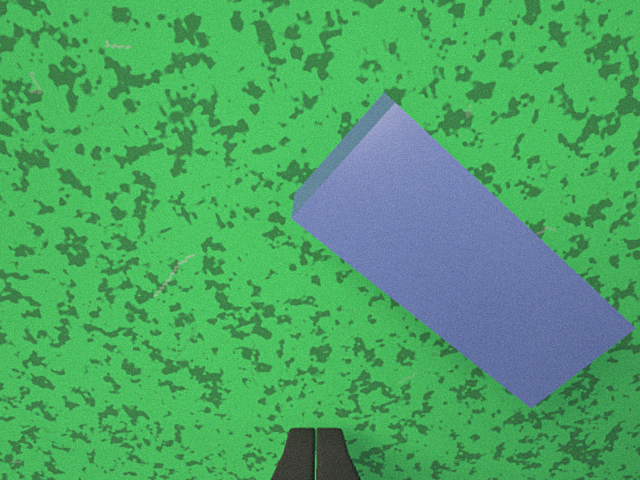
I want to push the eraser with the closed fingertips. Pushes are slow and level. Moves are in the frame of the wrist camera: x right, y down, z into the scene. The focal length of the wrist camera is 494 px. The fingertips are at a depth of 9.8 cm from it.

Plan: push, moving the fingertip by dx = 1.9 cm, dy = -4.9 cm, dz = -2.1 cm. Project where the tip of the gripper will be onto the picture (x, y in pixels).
(435, 171)

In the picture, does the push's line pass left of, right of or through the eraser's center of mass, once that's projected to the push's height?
Left of it

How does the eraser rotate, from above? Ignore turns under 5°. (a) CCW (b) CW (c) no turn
b

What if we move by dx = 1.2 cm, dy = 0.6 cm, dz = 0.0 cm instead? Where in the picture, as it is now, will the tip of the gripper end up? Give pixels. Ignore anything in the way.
(374, 467)
